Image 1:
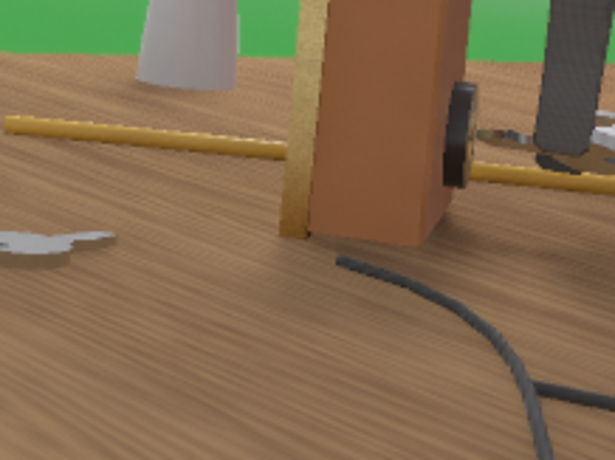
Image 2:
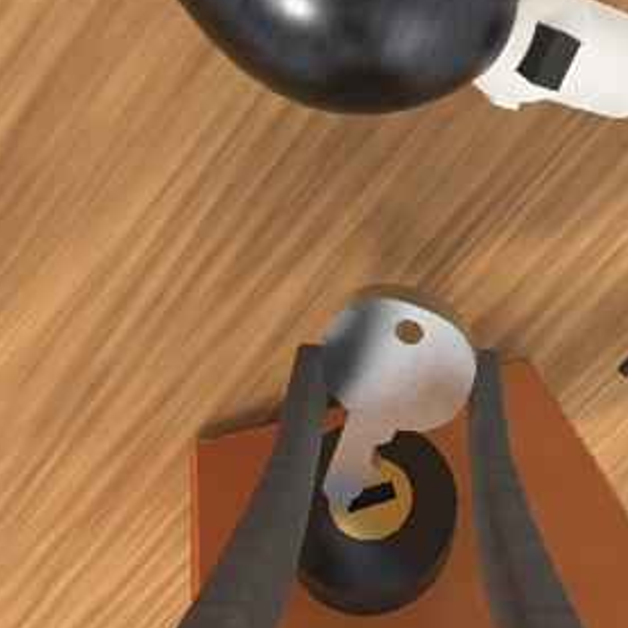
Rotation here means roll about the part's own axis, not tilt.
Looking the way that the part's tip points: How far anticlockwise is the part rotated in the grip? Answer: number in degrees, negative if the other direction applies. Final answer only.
-10.0
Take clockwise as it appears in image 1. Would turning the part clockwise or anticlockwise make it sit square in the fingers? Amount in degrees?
10.0° anticlockwise
